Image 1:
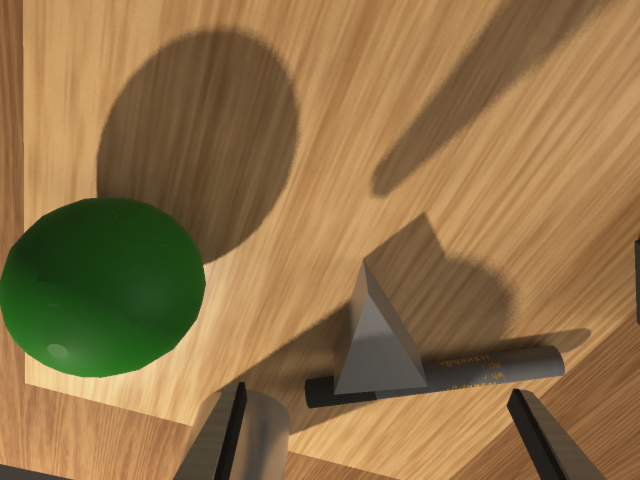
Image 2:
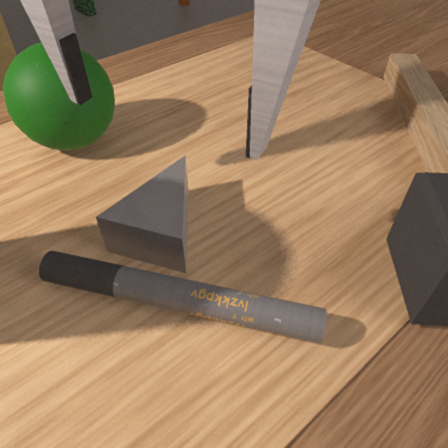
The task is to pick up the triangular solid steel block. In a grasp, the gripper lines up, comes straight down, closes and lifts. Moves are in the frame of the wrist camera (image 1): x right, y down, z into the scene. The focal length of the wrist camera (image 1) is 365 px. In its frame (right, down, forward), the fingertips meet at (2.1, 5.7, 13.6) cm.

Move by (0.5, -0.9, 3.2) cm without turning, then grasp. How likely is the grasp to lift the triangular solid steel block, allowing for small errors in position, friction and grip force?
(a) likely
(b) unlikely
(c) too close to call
c

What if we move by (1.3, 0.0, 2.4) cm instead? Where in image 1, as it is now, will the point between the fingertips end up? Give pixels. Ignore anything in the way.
(398, 370)

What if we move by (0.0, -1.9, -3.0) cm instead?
(392, 371)

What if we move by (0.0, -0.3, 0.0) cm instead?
(376, 385)

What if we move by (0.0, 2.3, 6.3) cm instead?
(358, 387)

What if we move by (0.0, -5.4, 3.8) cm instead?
(364, 248)

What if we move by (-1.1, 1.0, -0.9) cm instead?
(349, 431)

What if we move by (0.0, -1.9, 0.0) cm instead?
(376, 342)
